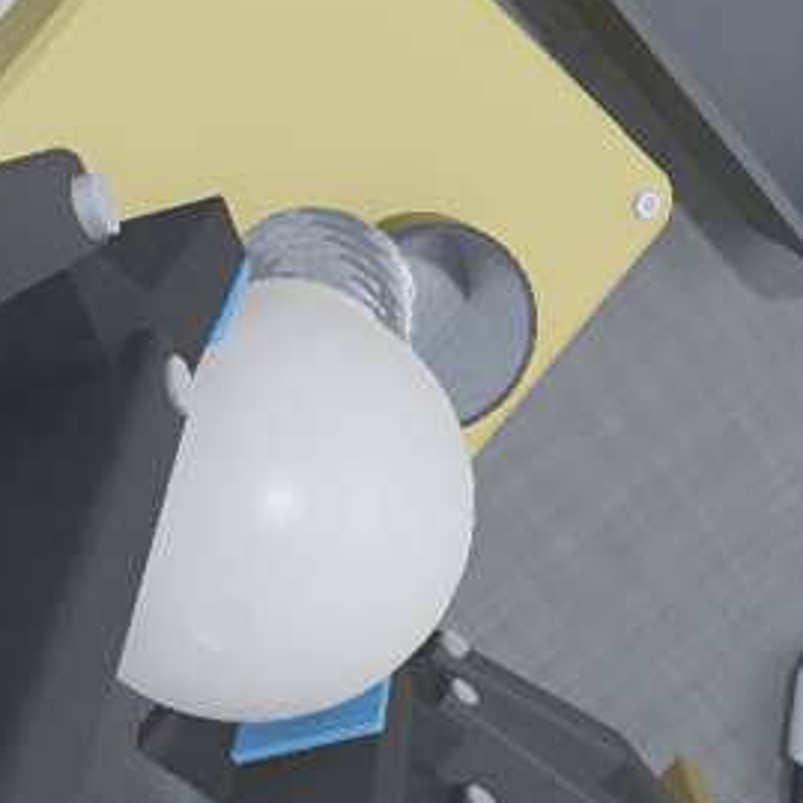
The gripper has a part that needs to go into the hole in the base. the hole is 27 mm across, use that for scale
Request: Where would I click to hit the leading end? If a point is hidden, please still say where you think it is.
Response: x=320, y=295
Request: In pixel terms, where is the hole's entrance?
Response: x=437, y=331
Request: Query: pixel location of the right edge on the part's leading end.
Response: x=411, y=301
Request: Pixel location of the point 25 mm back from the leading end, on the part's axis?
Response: x=294, y=378
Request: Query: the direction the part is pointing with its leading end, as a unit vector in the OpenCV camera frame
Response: [-0.01, -0.50, 0.87]
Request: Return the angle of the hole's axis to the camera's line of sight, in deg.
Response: 22°
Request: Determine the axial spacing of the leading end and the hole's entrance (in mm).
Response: 6.0 mm
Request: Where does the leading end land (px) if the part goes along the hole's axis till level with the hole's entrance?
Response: x=309, y=286
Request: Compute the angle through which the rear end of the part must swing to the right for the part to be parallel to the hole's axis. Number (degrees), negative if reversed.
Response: 21
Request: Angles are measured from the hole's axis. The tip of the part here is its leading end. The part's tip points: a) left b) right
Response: b
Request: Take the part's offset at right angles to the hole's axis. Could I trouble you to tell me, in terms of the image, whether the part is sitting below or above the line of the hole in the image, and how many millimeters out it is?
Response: Above, 7.7 mm
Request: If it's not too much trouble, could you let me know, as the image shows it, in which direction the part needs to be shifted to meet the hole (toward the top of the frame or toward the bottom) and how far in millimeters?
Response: Toward the bottom of the frame, 7.7 mm
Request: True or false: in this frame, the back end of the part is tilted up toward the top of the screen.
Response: False
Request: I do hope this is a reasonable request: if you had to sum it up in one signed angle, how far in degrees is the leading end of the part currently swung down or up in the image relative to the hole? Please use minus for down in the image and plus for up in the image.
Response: +10°
